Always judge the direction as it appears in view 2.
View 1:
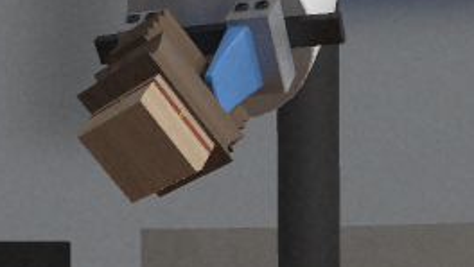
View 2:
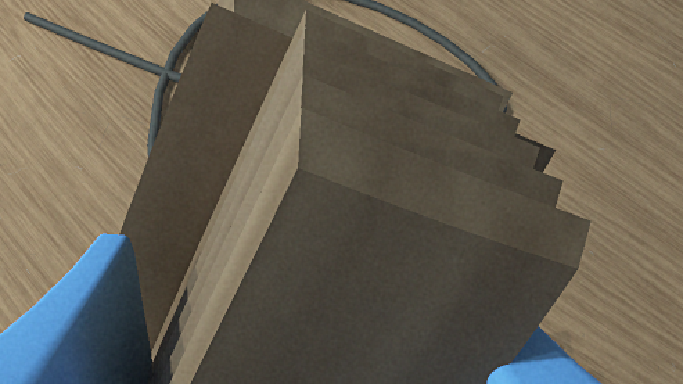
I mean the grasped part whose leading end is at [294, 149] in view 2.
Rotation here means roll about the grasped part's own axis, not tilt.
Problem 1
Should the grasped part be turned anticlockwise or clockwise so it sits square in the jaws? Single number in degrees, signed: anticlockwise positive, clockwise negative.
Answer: 24.3
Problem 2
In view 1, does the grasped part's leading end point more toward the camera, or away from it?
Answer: toward
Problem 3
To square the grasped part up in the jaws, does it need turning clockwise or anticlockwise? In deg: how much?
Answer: anticlockwise, 24.3°
